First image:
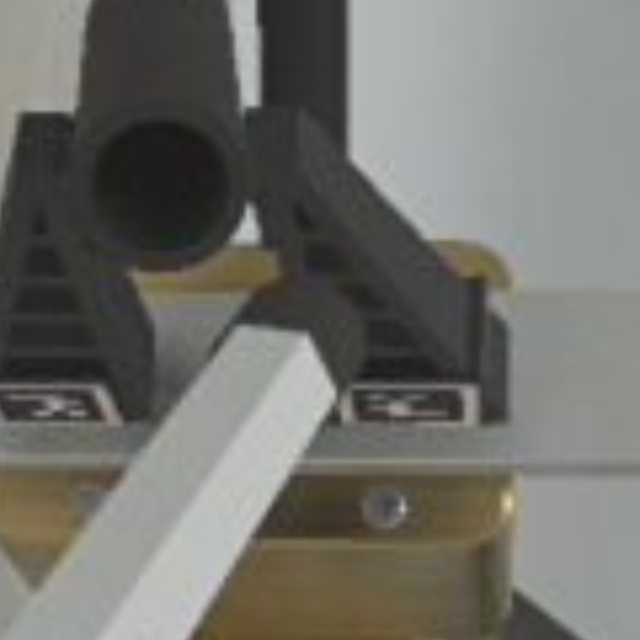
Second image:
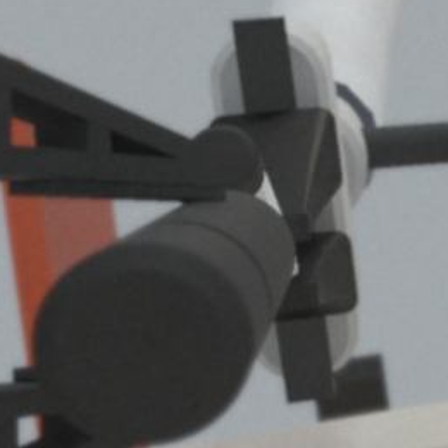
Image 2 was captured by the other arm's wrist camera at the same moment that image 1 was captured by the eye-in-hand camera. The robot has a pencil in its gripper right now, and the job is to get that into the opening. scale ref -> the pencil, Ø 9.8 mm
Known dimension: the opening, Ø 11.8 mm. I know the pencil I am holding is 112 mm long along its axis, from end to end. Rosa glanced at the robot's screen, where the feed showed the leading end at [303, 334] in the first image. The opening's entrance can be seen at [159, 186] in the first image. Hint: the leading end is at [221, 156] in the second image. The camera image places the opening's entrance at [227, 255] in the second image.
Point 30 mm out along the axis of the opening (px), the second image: [249, 231]
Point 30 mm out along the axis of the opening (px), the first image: [160, 298]
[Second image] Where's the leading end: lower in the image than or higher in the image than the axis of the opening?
Higher
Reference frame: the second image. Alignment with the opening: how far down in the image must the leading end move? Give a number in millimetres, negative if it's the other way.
10.5
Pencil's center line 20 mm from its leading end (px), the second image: [236, 186]
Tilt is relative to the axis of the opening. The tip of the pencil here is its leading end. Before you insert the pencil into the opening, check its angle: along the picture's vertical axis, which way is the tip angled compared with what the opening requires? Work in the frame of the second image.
Up
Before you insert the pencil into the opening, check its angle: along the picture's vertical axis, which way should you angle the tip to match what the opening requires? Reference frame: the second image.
Down
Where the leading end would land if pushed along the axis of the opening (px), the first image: [285, 218]
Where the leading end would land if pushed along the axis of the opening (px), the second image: [194, 167]
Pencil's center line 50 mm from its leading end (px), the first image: [114, 610]
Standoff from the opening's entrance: 30.1 mm
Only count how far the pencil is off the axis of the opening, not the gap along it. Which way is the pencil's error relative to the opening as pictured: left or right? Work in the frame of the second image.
Left
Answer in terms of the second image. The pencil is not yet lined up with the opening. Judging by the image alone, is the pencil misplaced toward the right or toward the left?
Toward the left
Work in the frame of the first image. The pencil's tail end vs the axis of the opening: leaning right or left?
Left
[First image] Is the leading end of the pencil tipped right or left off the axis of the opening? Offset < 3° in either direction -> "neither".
Right
